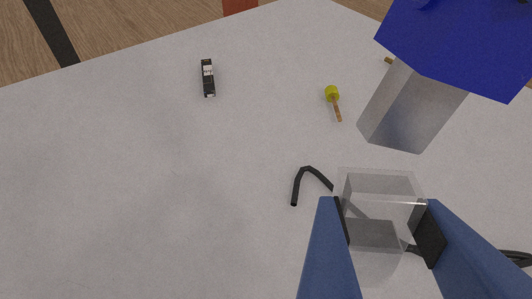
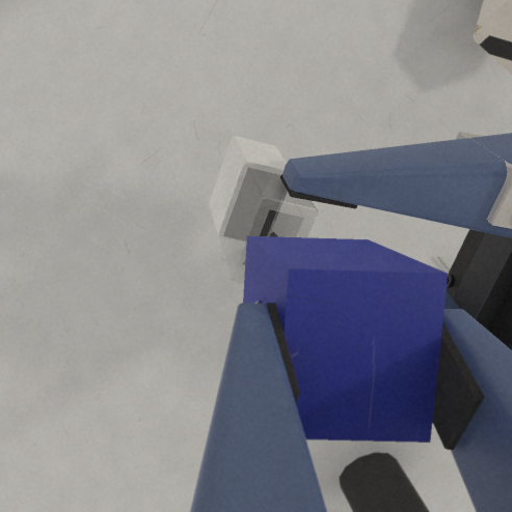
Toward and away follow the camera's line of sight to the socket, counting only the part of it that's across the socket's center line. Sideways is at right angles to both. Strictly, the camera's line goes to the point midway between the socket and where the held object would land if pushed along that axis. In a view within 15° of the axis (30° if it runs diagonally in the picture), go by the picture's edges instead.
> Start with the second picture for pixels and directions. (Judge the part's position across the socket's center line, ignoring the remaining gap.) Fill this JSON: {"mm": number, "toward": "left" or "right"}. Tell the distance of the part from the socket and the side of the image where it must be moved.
{"mm": 3.5, "toward": "right"}
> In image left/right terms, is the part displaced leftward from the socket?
Yes
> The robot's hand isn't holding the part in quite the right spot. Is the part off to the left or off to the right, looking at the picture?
It's off to the left.
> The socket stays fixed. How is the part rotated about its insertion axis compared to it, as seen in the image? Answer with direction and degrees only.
counterclockwise 12 degrees
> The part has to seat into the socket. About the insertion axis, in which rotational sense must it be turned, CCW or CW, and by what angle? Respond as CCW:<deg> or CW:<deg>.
CW:12
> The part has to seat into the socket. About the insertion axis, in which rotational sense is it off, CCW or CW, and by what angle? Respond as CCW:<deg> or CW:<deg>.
CCW:12
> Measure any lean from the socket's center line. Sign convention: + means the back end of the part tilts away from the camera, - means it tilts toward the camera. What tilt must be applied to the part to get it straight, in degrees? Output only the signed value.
+16
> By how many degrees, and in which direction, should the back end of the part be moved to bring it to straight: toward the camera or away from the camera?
16°, away from the camera
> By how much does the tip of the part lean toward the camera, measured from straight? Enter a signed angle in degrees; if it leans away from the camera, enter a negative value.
-16°
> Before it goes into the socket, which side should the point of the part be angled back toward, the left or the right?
It should be angled back toward the right.
